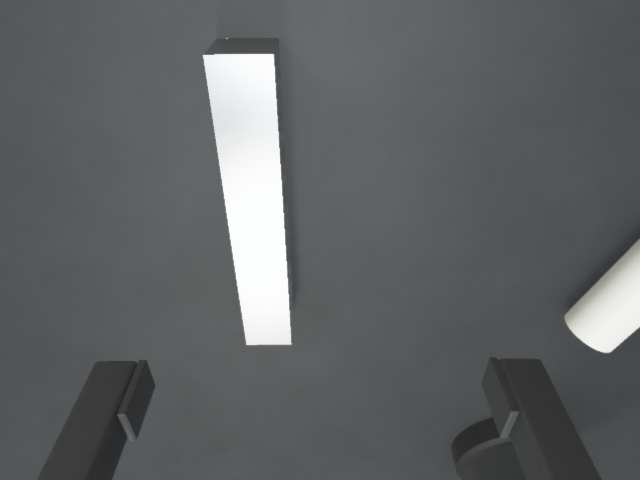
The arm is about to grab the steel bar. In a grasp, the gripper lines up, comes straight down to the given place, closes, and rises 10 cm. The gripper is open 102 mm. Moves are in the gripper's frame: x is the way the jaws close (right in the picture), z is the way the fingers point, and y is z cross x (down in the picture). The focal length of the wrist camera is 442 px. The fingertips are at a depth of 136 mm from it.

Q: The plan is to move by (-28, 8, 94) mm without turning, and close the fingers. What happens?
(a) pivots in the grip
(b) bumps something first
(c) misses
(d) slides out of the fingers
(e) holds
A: e
